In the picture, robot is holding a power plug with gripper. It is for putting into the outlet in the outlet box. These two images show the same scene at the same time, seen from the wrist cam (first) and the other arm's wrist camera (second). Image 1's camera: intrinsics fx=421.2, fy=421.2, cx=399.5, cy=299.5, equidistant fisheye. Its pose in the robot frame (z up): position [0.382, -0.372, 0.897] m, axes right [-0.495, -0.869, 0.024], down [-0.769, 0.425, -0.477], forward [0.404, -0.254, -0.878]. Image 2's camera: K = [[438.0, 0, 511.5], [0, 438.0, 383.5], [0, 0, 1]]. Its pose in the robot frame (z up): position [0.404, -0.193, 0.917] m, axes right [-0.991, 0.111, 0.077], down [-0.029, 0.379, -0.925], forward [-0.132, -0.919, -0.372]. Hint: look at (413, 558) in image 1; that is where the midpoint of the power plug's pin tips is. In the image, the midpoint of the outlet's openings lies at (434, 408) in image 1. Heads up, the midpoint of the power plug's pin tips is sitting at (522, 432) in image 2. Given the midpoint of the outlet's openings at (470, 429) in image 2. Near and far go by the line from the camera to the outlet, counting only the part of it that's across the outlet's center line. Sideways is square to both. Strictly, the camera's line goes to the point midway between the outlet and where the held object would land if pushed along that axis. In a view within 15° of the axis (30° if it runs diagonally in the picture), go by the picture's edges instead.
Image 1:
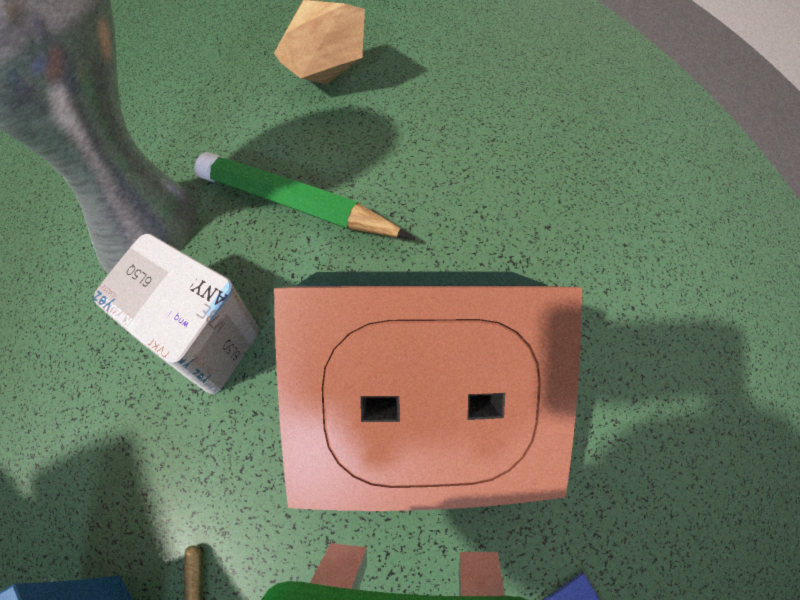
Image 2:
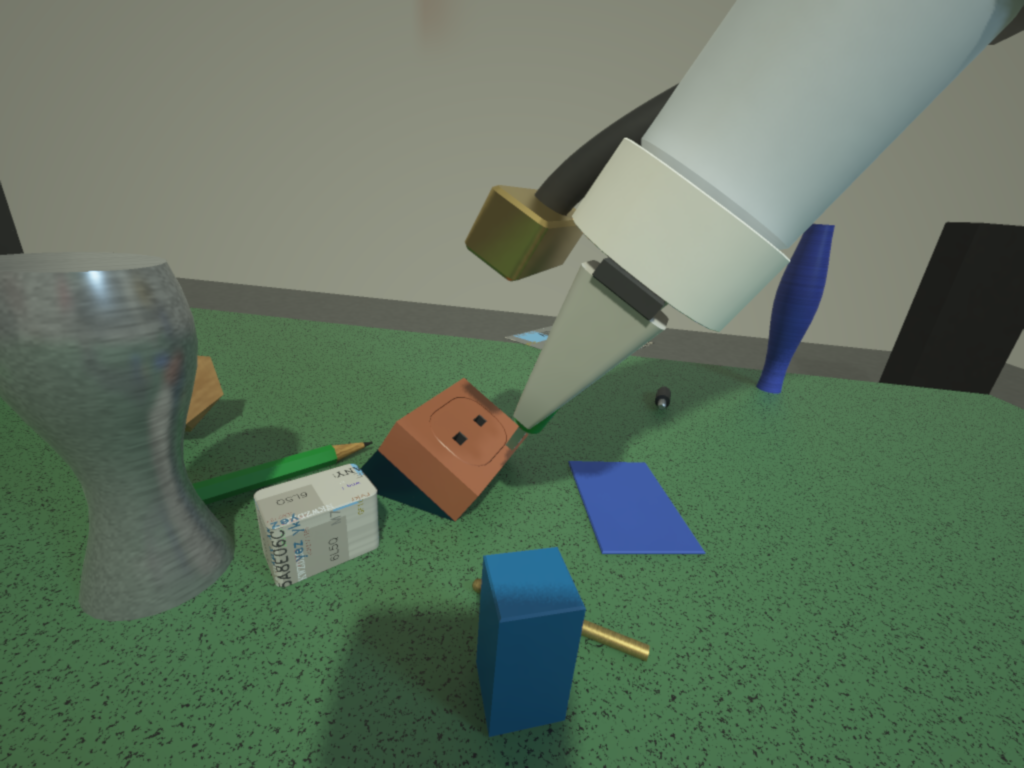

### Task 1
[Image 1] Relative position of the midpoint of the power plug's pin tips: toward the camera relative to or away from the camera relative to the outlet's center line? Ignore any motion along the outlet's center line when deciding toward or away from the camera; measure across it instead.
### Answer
away
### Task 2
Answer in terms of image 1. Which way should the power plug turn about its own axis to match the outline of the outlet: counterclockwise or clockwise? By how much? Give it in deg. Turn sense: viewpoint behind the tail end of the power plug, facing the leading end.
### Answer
1 degree counterclockwise
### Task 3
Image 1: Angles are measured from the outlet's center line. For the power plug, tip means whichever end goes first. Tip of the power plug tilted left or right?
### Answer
Right
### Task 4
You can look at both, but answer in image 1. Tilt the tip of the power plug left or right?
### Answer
Left
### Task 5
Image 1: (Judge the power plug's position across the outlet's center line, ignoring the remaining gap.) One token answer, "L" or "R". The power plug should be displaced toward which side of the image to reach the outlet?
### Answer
R
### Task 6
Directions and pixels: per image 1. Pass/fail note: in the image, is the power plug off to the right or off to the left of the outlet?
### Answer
Off to the left
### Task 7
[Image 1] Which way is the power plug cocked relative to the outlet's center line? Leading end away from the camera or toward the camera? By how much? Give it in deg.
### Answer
5 degrees away
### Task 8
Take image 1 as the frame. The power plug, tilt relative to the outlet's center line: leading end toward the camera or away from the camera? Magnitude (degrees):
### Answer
5 degrees away
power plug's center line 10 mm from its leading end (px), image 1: (407, 592)
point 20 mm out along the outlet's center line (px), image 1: (447, 445)
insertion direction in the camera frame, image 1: [-0.03, -0.05, 1.00]
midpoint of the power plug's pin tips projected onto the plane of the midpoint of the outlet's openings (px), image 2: (496, 461)
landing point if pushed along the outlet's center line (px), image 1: (407, 496)
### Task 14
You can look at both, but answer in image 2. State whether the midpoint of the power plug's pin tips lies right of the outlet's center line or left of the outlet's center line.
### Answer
right
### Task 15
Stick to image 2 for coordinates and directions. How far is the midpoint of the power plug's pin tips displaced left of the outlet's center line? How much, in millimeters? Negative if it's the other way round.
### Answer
-20.2
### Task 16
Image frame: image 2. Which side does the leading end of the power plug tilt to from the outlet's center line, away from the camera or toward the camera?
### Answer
away
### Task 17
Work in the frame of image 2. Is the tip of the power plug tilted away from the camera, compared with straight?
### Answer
Yes
